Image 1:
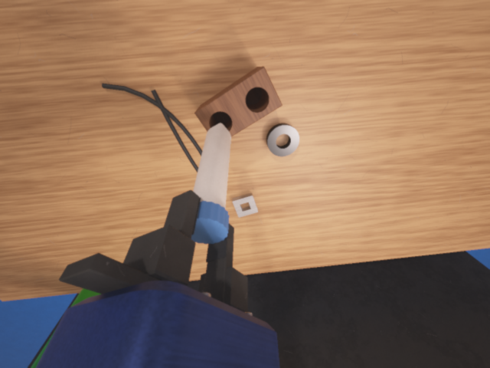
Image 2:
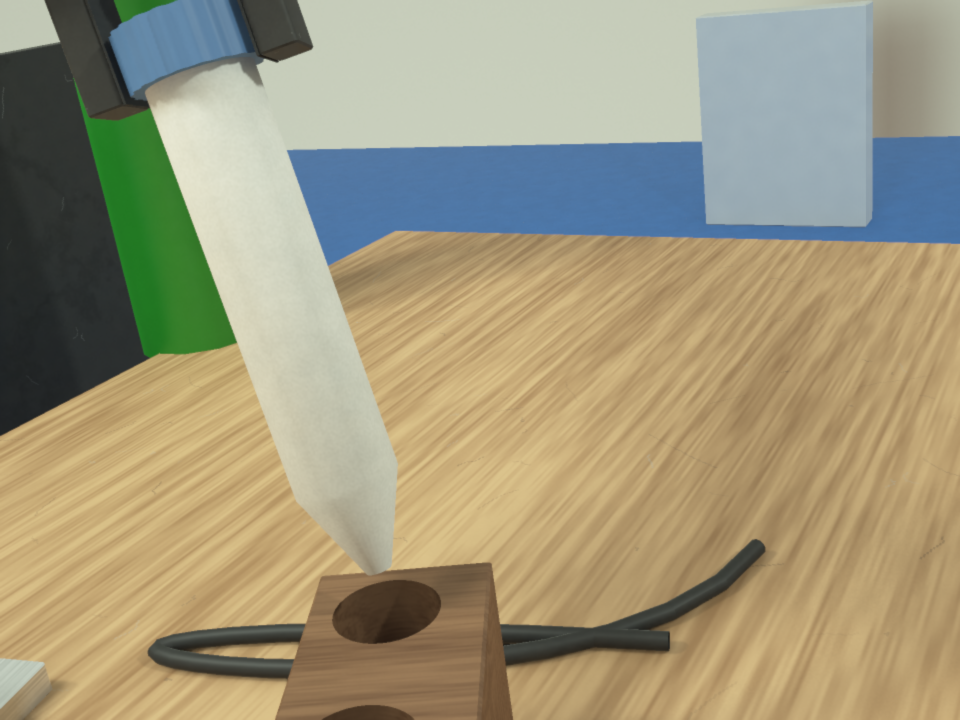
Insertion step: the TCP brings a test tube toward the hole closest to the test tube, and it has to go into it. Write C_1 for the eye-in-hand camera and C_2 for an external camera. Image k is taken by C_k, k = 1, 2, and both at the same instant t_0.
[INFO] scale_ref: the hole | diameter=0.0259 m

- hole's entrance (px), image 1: (220, 123)
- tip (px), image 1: (220, 125)
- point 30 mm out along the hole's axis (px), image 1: (219, 130)
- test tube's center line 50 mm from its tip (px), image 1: (216, 154)
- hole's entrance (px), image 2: (386, 610)
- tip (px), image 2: (379, 569)
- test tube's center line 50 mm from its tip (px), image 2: (305, 366)
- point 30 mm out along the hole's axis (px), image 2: (366, 498)
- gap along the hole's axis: 11 mm
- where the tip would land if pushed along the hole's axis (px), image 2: (386, 610)
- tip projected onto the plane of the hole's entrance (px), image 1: (220, 123)
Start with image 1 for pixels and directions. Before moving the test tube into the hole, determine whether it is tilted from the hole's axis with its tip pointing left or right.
right
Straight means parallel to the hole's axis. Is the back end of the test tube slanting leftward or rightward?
It slants leftward.
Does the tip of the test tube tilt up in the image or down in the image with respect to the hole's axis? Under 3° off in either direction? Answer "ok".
up
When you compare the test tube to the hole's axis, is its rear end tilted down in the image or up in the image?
down
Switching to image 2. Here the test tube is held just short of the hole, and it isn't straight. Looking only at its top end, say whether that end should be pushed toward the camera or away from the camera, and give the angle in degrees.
Toward the camera, 14°
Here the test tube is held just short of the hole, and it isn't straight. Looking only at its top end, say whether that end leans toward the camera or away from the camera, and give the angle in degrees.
Away from the camera, 14°
